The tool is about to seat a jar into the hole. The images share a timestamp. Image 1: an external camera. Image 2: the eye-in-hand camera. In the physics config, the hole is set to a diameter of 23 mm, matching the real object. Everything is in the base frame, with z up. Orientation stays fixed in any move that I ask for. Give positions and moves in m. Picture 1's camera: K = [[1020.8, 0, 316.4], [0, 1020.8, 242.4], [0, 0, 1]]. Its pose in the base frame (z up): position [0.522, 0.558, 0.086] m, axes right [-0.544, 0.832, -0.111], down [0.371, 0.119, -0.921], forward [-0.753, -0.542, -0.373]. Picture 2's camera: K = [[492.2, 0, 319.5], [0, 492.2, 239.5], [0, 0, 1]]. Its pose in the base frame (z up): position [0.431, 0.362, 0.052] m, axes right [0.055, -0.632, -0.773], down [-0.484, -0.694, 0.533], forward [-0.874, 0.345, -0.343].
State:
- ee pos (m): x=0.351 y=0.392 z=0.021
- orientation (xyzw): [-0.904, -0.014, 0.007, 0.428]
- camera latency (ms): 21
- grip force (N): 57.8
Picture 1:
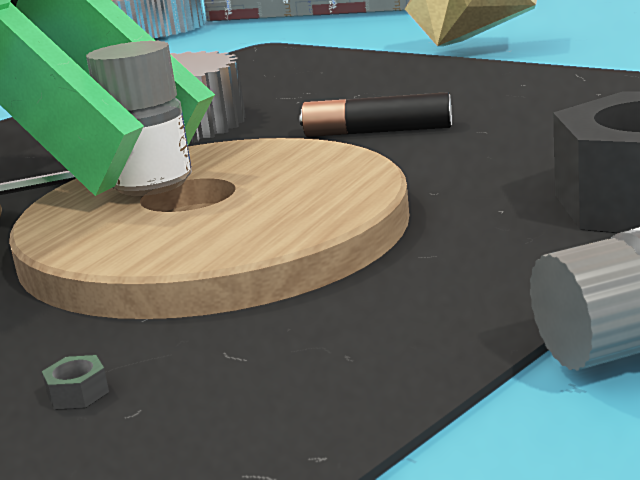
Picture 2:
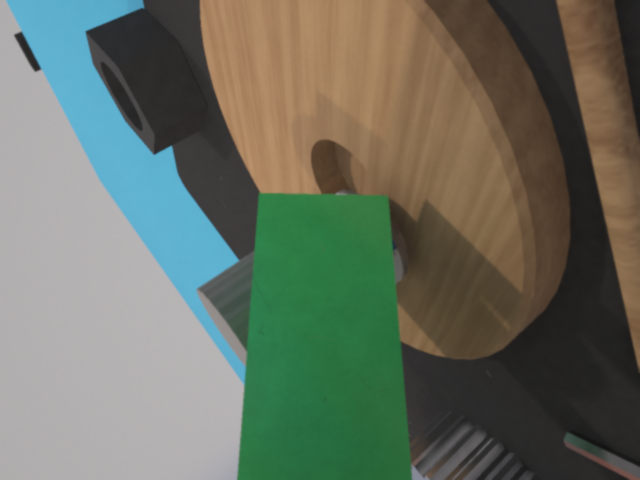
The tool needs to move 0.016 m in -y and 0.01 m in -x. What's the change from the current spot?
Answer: x=-0.010 y=-0.016 z=0.000
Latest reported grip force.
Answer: 57.8 N
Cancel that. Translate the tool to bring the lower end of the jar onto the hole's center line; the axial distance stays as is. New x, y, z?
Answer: x=0.350 y=0.402 z=0.021
